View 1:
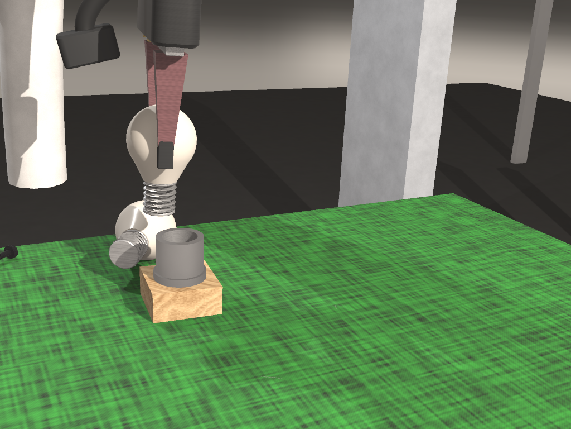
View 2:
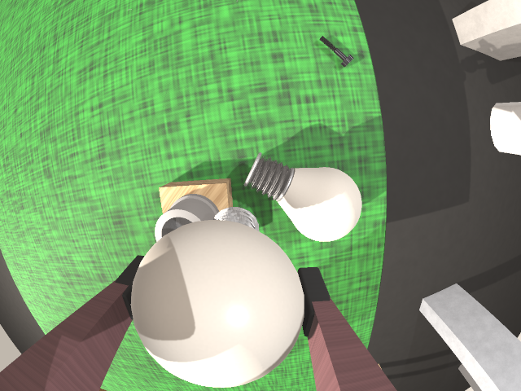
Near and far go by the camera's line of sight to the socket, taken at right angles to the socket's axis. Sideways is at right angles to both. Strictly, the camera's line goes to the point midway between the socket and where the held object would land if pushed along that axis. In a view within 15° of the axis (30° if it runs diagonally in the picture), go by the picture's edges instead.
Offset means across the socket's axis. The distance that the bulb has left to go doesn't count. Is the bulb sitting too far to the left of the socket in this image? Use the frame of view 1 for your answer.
Yes

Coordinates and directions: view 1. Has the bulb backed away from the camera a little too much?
Yes

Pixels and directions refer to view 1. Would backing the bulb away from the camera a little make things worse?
Yes

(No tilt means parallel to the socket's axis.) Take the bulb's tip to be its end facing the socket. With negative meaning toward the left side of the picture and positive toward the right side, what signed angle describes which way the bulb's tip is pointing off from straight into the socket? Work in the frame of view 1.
-3°
